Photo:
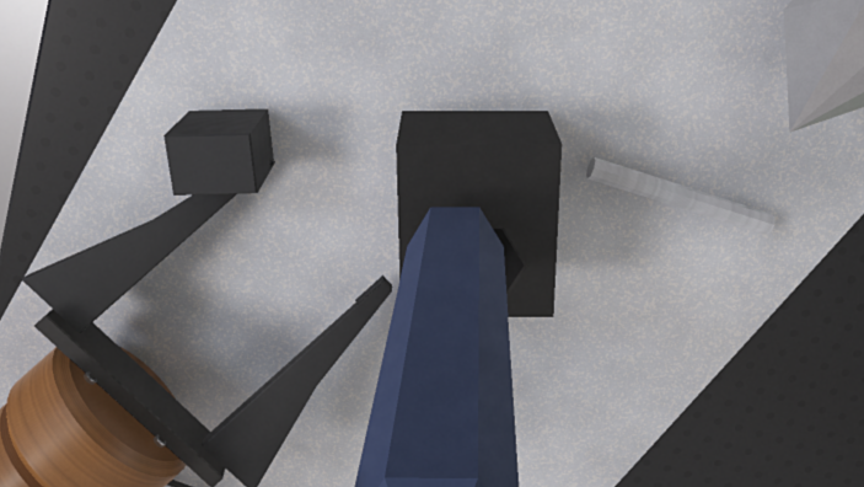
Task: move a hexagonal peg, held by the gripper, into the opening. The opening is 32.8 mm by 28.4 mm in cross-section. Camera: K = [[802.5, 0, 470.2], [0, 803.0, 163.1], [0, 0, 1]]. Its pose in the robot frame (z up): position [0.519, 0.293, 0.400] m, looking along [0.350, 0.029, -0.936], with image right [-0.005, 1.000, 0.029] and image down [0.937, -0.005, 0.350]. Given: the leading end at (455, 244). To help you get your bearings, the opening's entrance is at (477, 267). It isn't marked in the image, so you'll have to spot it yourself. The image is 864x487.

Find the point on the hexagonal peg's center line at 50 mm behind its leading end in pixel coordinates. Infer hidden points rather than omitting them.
(449, 318)
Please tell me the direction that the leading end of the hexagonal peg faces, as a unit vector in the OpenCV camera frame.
[0.01, -0.30, 0.95]
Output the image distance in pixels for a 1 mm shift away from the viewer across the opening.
2.6
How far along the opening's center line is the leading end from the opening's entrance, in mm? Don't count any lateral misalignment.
9.7 mm
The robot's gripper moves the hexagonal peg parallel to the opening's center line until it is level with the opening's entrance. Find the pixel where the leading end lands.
(455, 232)
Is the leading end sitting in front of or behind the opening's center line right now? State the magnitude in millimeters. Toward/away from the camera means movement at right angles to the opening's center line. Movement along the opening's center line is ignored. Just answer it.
In front, 13.8 mm
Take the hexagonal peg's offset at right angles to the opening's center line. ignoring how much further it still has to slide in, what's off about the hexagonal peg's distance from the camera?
it's too close
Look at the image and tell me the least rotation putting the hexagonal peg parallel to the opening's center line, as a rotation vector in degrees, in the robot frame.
[-2, 3, 0]
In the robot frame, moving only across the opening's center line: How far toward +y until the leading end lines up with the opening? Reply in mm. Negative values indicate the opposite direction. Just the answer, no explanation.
+7.7
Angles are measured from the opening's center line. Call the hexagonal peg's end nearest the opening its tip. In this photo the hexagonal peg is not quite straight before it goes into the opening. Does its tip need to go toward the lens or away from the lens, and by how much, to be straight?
Toward the lens, 3.1°
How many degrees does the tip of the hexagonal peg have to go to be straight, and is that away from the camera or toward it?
3.1°, toward the camera
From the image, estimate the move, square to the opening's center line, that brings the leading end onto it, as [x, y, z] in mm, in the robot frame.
[13.5, 7.7, 0.0]
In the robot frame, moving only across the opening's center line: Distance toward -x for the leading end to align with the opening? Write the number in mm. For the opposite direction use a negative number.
-13.5
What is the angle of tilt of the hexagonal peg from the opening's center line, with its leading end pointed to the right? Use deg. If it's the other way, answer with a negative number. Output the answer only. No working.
+2.3
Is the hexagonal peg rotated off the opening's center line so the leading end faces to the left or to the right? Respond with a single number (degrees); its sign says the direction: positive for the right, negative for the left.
+2.3
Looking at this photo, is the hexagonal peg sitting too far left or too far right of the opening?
It's sitting too far left.
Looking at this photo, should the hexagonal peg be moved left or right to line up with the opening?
It should be moved right.
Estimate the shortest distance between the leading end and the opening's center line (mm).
15.5 mm
